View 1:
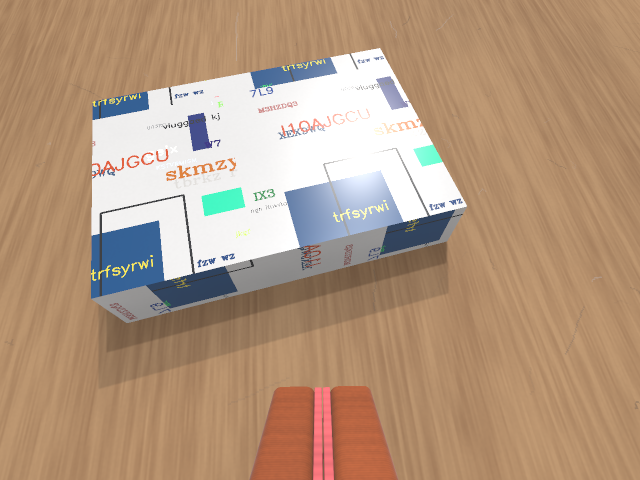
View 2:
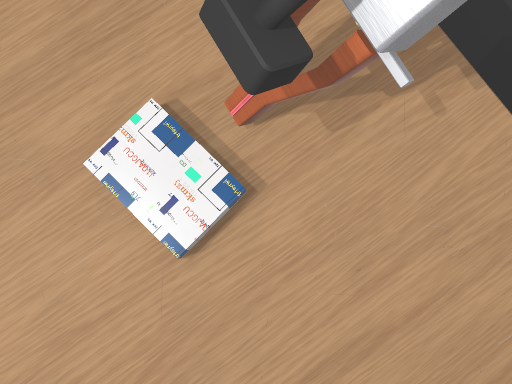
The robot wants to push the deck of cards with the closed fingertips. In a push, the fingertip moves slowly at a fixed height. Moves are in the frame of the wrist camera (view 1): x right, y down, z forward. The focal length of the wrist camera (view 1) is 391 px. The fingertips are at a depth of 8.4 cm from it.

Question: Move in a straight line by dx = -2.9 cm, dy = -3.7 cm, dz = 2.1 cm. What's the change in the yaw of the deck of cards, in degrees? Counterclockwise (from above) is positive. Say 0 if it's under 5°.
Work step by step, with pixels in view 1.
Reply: The push goes from [322, 419] to [212, 246].
In view 1, it goes mostly up.
The center of mass is at [267, 170].
The push's line passes left of the center of mass.
Pushing up, left of the center of mass, turns it clockwise.
Answer: -18
